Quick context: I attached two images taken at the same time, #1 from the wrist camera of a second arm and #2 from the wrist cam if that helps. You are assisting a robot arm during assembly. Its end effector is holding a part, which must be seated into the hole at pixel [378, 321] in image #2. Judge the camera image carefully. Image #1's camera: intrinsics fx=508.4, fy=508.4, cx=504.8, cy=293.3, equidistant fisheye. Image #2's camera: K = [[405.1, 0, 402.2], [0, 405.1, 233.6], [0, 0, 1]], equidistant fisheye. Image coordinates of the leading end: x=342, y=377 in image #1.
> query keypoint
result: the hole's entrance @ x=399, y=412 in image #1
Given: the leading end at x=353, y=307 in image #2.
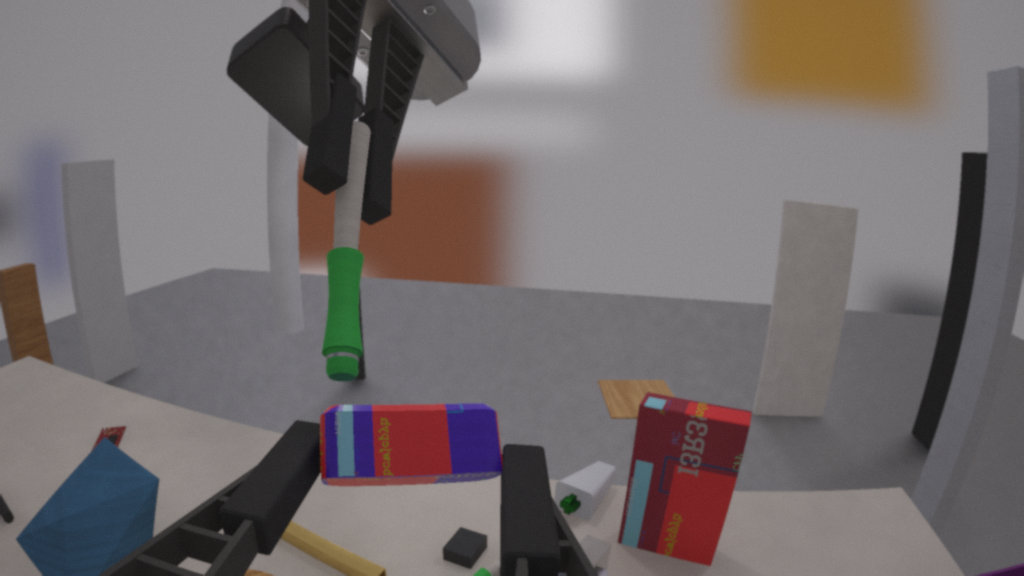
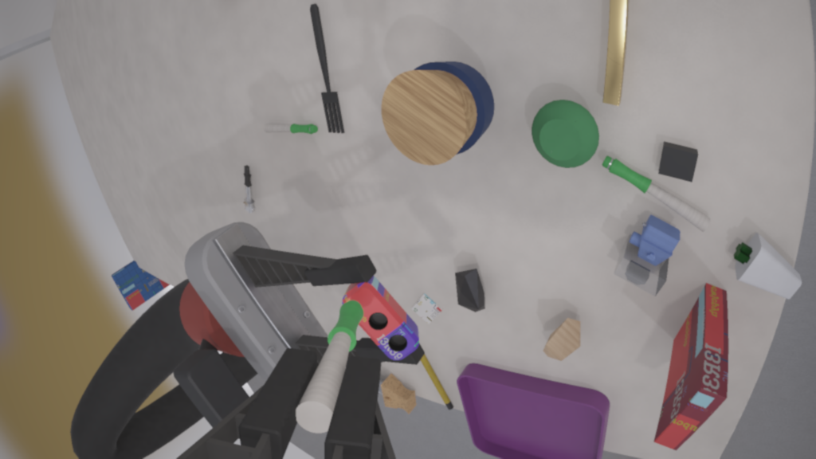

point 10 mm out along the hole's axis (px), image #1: x=398, y=371
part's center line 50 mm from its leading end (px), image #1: x=348, y=202
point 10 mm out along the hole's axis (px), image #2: x=376, y=330
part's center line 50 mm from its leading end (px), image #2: x=333, y=364
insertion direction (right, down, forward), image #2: [0.01, -0.17, 0.99]
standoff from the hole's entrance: 8.0 mm
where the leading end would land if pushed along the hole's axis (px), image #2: x=355, y=301
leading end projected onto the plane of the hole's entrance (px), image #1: x=342, y=410

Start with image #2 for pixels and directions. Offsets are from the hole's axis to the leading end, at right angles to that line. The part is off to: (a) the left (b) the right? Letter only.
a

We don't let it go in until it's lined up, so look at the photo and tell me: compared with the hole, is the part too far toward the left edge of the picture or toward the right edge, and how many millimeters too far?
Toward the left edge, 11.7 mm

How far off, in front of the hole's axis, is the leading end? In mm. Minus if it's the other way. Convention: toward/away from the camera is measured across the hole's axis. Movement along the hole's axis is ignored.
6.5

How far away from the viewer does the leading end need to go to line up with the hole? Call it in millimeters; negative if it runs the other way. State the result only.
6.5

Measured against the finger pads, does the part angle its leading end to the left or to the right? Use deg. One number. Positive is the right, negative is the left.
0

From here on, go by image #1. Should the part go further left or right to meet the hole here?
right

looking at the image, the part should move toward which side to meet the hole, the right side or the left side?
the right side
